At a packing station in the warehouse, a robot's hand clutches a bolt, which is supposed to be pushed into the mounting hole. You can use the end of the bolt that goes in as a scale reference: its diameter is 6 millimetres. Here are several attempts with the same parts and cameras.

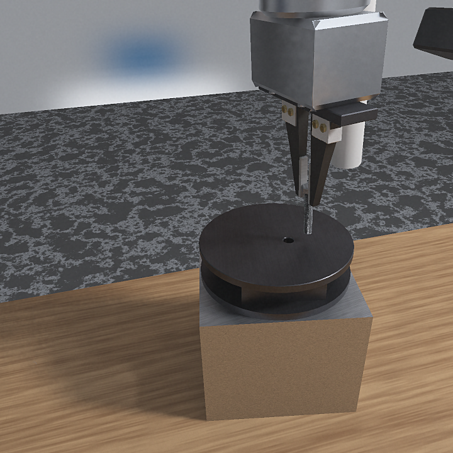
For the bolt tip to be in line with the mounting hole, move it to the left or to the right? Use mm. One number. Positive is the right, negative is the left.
-13

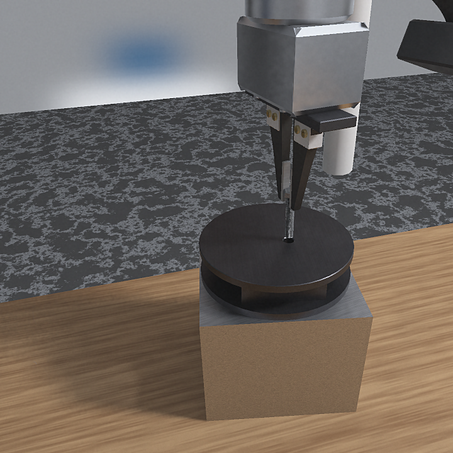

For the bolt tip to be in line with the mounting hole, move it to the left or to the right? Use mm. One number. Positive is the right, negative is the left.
0

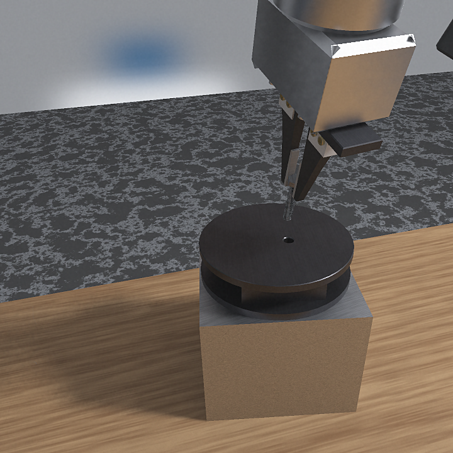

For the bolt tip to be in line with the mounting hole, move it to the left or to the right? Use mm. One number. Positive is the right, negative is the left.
2

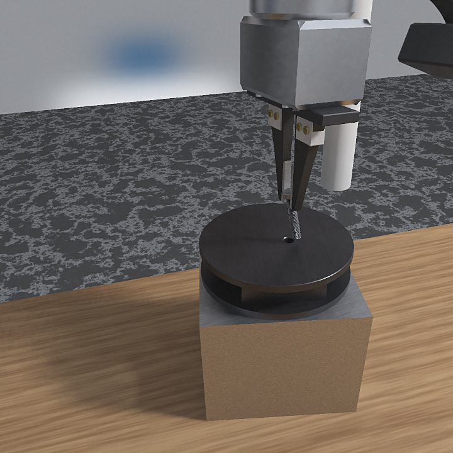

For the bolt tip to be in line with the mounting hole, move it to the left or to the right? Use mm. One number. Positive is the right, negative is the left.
-6

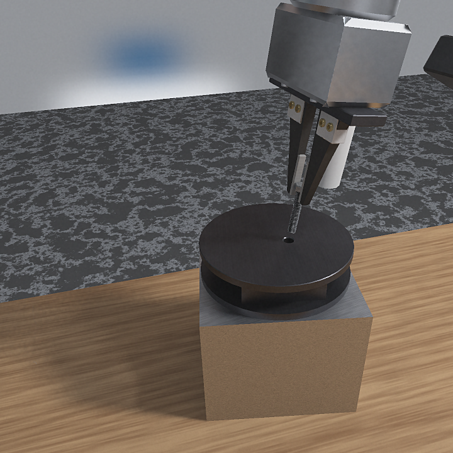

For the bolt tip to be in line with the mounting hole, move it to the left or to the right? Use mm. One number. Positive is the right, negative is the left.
-2

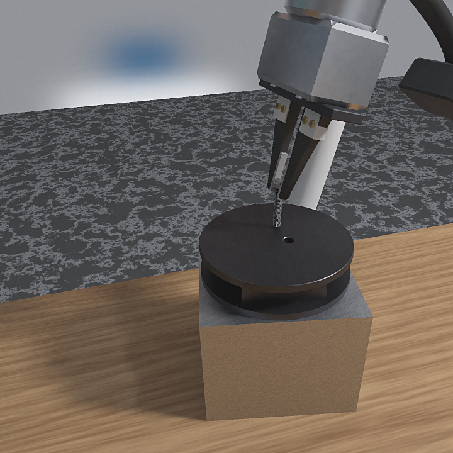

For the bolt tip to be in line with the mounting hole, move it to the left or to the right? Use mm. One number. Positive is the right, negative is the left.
9
